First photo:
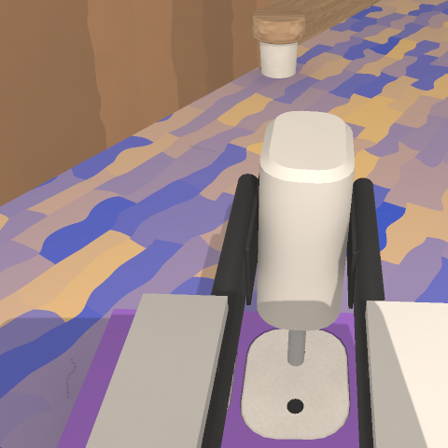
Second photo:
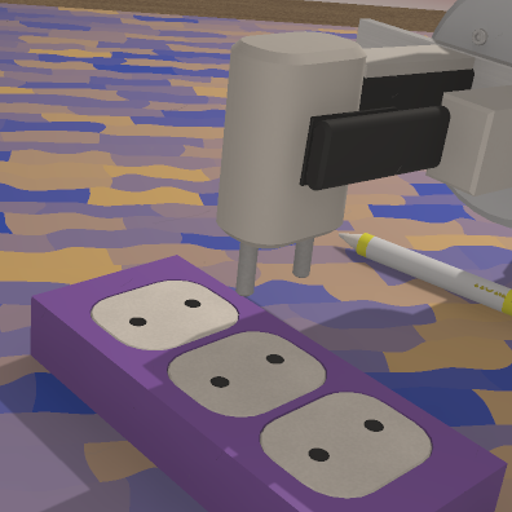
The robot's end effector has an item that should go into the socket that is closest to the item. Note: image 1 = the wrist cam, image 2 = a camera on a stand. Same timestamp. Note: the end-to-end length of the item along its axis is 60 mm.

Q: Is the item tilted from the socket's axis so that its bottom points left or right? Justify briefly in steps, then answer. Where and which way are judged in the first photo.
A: Bottom at [297, 332]
50 mm back along its center line: [306, 176]
If it were straight, that would be at [301, 176]
The difference has a component of 5.7 px right
At about 4.2 px/mm, that's 5.7 / 4.2 = 1.4 mm
Its rear end leans asin(1.4 / 50) = 2° that way, so its bottom points left
So: left

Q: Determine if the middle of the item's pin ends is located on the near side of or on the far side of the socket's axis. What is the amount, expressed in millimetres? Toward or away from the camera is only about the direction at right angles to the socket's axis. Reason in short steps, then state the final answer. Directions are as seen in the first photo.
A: The first photo: bottom at [297, 332], socket at [296, 377]
The second photo: bottom at [273, 284], socket at [248, 370]
Let g be the gap along the axis, d the offset away from the first photo's camera, and s the offset to the right in the first photo
s ≈ 0.0 mm
In the first photo it looks 11.3 mm out along the axis: 0.65 g + 0.76 d = 11.3
In the second photo it looks 21.6 mm out along the axis: 0.84 g - 0.4 d + 0.37 s = 21.6
Solving: g = 23.3 mm, d = -5.1 mm
So: near side, 5.1 mm

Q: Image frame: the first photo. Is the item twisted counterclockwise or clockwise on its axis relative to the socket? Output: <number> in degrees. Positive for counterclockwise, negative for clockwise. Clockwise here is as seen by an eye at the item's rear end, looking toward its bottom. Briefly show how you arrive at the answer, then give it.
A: Across its bottom, its midline runs from [289, 331] to [305, 332]
Matched to the socket, that would run from [289, 332] to [305, 332]
So it's rolled about 1° clockwise
So: -1
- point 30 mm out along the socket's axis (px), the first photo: [298, 300]
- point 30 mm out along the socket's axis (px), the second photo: [262, 264]
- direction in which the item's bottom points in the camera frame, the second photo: [-0.10, 0.92, 0.38]
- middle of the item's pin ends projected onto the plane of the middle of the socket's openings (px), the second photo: [262, 364]
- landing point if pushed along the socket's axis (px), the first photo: [296, 392]

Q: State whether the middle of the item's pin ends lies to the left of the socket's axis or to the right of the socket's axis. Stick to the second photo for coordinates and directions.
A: right

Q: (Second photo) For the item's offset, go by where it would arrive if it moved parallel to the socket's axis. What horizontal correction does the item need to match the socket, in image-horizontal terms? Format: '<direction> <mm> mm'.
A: left 3.4 mm

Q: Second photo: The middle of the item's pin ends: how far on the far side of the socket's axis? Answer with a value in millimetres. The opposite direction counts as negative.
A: 3.7

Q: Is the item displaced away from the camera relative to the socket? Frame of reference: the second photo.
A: Yes
